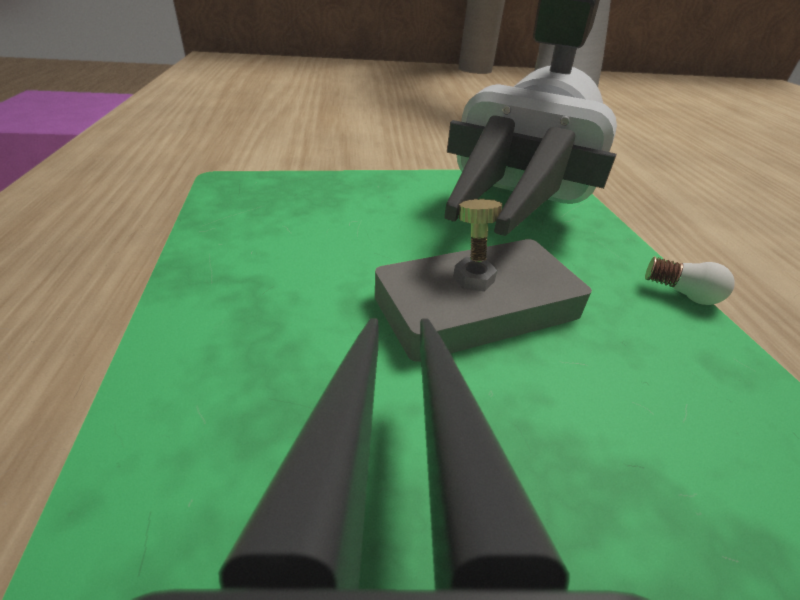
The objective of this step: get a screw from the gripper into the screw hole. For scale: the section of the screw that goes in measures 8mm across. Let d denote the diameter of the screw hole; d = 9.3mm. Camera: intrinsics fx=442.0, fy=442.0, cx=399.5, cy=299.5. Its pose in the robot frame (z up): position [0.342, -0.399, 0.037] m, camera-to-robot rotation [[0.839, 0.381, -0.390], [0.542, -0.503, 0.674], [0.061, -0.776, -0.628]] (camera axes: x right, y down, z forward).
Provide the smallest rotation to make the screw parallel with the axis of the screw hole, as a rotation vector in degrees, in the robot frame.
[8, 12, 0]
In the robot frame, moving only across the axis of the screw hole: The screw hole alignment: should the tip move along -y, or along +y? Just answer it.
-y
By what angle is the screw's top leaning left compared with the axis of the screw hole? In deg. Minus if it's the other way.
9
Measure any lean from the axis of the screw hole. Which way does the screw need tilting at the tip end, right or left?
Left
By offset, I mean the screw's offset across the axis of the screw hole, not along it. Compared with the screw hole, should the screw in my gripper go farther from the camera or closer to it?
It should go closer to the camera.
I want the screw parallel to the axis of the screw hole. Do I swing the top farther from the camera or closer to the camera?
closer
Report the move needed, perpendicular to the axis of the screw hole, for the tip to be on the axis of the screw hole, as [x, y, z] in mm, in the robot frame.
[1.2, -4.2, 0.0]
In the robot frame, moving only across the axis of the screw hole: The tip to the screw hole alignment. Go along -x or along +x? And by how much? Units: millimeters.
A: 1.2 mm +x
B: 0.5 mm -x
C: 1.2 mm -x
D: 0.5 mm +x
A
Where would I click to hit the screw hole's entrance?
(476, 267)
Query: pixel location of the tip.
(478, 259)
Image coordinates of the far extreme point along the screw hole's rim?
(477, 262)
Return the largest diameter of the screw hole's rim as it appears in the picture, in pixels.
20 px
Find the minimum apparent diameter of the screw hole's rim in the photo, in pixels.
11 px
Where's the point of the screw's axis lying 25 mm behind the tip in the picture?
(480, 207)
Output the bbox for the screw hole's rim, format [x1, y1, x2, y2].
[466, 262, 485, 273]
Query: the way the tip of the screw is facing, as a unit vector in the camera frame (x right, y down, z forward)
[0.04, 0.90, 0.43]
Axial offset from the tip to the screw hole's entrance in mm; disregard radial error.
2.2 mm
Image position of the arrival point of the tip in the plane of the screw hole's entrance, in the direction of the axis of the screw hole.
(477, 263)
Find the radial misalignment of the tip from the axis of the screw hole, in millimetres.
4.3 mm
